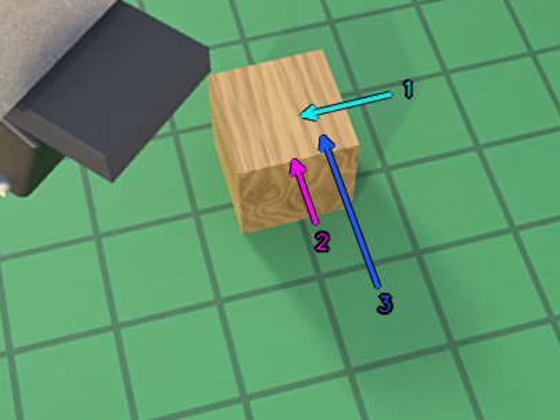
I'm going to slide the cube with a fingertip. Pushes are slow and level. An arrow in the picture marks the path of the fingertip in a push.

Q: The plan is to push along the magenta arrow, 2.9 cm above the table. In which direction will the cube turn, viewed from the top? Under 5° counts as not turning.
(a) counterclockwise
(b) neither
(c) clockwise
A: b
